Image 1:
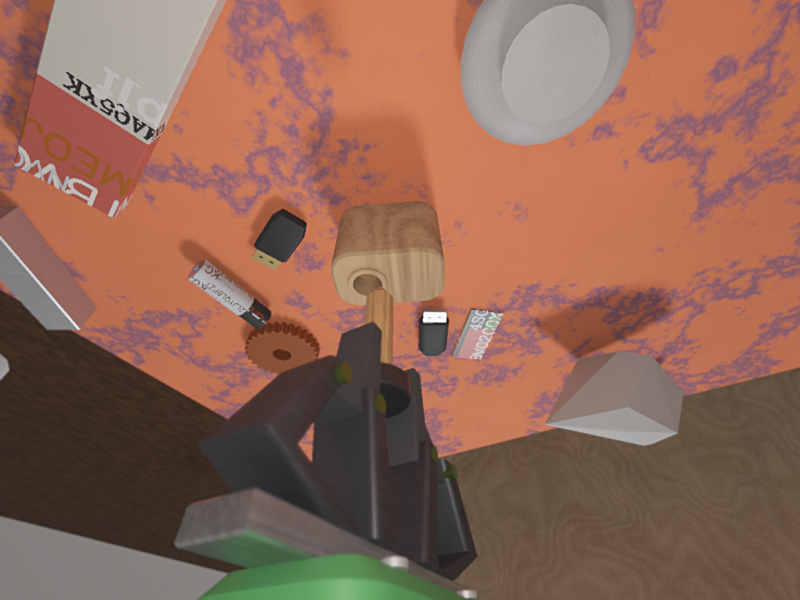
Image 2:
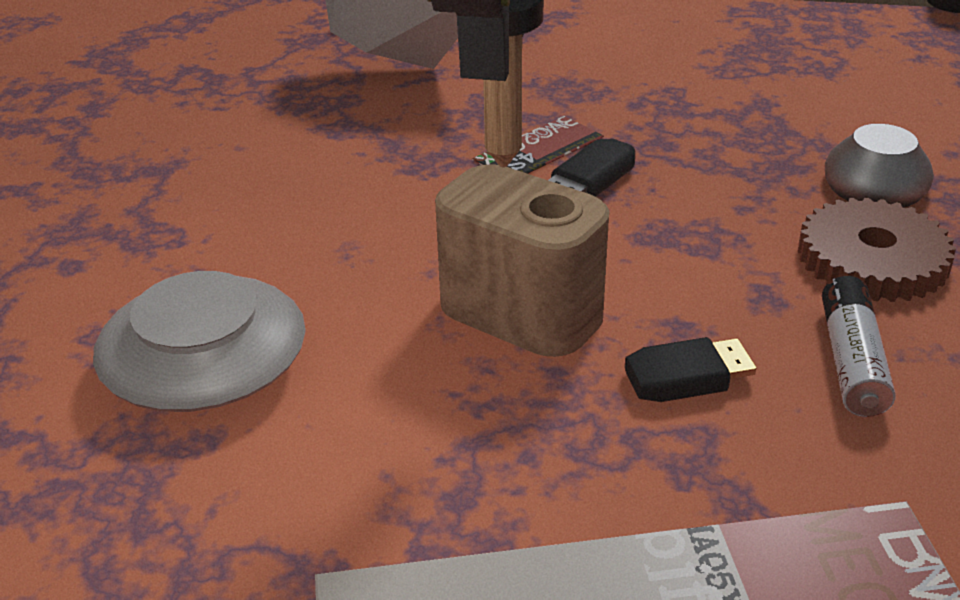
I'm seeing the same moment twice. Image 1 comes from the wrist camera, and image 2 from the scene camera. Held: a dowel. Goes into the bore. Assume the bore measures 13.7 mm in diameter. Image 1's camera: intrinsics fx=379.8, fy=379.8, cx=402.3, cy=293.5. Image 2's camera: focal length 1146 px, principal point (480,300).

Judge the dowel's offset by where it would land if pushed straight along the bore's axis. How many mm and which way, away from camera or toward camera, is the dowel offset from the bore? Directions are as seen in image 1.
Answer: 14.8 mm toward the camera.
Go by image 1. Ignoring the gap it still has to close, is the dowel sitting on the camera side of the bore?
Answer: Yes
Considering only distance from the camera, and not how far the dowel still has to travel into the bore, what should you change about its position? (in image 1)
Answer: Move it farther from the camera
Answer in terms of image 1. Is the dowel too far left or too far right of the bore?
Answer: right
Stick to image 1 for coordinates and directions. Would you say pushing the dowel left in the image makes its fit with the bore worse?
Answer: No
